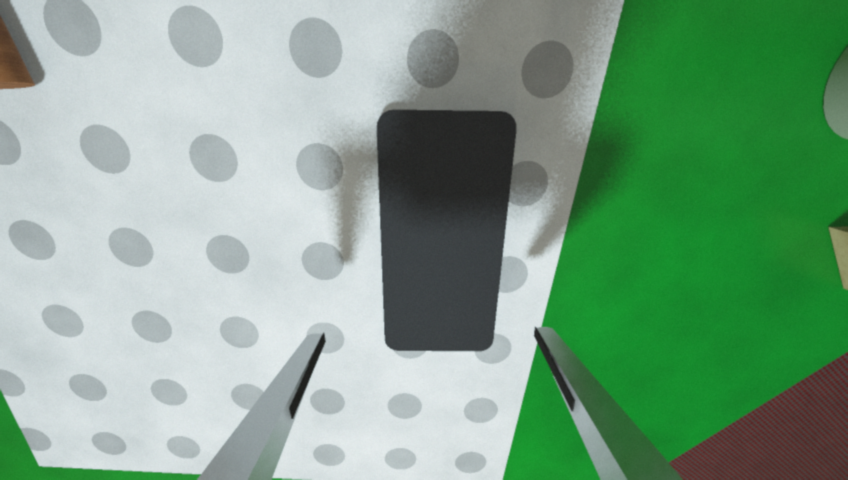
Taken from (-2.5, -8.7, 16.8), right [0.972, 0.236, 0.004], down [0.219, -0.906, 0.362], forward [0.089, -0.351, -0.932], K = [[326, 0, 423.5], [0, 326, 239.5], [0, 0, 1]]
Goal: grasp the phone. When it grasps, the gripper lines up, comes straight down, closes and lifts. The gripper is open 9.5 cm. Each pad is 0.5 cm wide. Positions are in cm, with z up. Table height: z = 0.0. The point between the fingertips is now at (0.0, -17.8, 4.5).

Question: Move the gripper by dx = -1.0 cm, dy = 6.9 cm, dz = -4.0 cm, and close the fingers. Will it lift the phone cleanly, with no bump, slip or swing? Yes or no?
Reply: Yes

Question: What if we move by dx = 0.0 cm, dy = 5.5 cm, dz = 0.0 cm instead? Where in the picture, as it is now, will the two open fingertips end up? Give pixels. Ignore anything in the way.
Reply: (343, 225) and (583, 217)

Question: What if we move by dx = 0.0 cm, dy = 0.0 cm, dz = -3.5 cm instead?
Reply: (342, 296) and (513, 291)

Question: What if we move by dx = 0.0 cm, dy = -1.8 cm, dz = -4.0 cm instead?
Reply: (340, 317) and (501, 313)

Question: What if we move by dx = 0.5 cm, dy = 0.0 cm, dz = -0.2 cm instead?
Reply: (336, 335) and (542, 329)

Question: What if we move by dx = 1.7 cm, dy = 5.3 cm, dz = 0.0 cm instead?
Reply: (384, 240) and (621, 233)

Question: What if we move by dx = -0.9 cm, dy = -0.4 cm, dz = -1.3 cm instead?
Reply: (313, 322) and (506, 317)

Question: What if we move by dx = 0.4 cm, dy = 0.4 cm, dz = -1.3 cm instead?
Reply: (340, 315) and (535, 310)
